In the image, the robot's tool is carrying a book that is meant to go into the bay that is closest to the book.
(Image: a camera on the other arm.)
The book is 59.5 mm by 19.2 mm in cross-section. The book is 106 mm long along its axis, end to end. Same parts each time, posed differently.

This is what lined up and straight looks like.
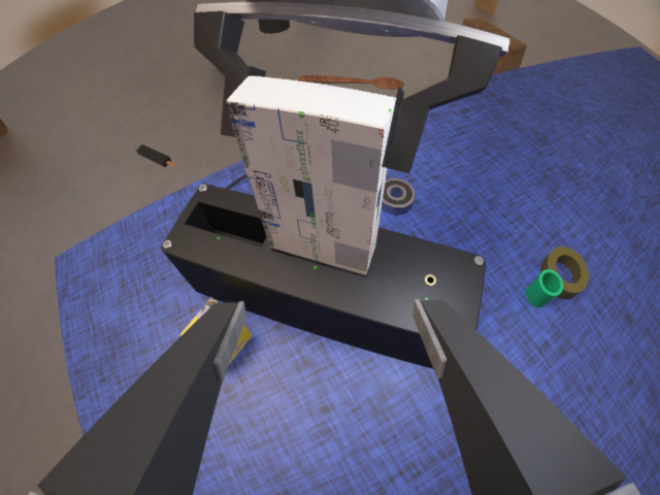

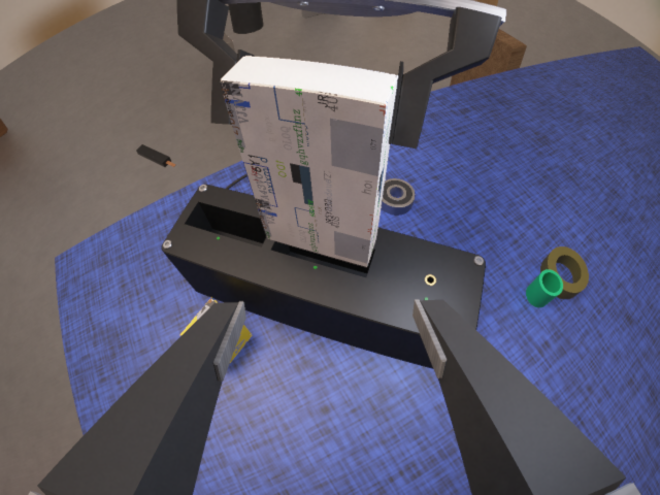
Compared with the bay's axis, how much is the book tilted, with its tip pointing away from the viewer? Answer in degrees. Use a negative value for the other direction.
0
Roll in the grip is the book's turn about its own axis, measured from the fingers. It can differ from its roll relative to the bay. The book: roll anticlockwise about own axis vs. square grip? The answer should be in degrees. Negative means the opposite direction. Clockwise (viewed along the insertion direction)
-5
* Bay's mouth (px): (322, 249)
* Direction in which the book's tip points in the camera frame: [0.03, 0.51, 0.86]
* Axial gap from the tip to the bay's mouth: 11.7 mm

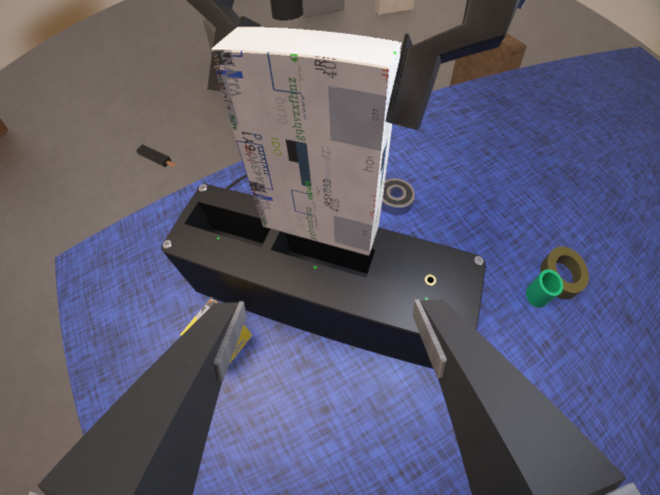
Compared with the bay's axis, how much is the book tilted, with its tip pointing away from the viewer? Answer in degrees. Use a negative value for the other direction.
0
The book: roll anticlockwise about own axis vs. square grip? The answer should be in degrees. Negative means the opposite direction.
3
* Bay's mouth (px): (322, 249)
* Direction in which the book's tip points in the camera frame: [0.03, 0.51, 0.86]
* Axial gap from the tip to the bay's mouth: 24.9 mm

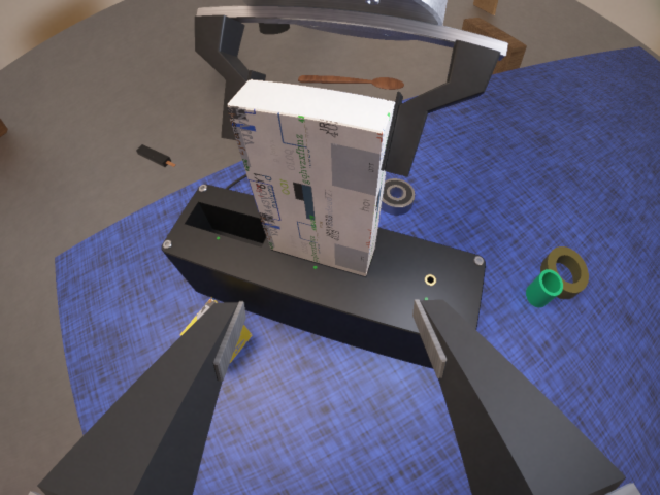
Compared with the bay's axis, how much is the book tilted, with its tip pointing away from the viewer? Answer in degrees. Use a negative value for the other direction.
0
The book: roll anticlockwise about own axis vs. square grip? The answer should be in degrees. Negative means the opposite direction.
0
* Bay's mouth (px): (322, 249)
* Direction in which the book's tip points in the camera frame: [0.03, 0.51, 0.86]
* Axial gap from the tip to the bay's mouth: 0.2 mm

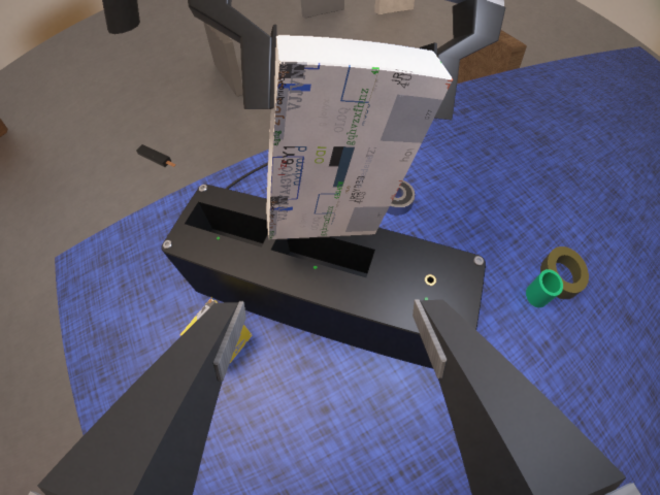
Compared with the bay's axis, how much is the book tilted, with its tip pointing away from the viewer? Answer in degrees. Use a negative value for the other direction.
2
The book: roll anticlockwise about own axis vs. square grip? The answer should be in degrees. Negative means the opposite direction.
1
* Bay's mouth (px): (322, 249)
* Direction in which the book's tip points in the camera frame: [-0.17, 0.49, 0.86]
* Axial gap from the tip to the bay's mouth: 20.1 mm

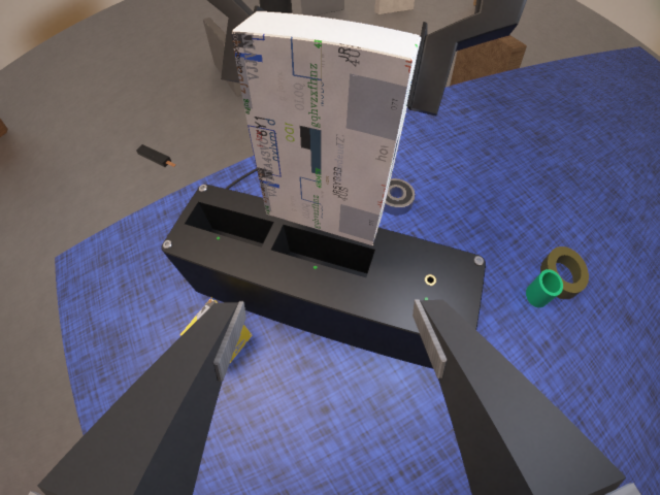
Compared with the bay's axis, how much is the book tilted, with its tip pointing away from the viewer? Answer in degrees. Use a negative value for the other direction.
1
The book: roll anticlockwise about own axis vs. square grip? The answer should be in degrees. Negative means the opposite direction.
0
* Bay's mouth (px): (322, 249)
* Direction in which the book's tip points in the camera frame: [-0.02, 0.50, 0.86]
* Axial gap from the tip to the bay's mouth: 27.7 mm

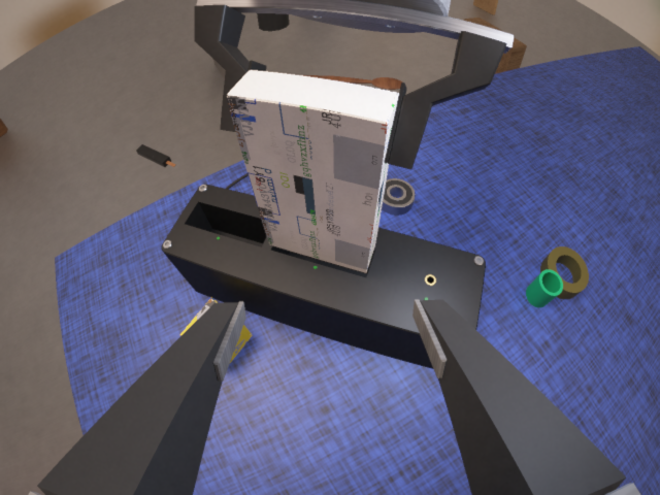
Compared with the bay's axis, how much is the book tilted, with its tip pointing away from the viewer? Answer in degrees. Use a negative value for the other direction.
0
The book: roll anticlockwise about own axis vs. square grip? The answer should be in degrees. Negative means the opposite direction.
0
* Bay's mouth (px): (322, 249)
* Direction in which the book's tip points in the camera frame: [0.02, 0.51, 0.86]
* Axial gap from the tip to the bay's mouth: 4.8 mm

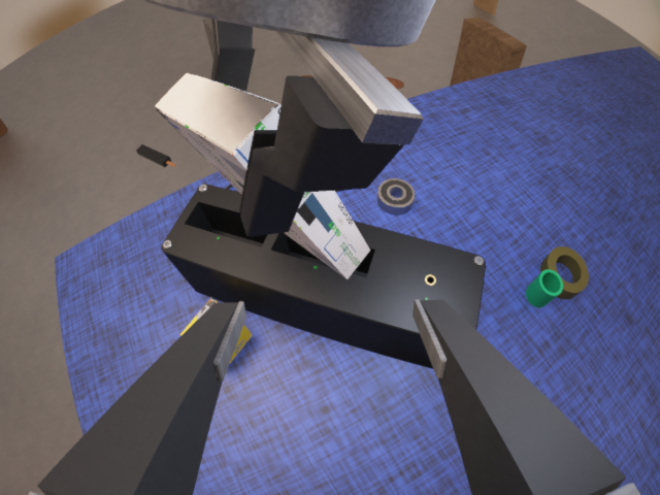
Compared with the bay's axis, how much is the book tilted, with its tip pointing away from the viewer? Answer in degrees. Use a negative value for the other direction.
5
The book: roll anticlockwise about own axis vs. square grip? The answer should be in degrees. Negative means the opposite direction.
25
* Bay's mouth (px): (322, 249)
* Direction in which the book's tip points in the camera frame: [0.32, 0.38, 0.86]
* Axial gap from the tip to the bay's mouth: 17.8 mm
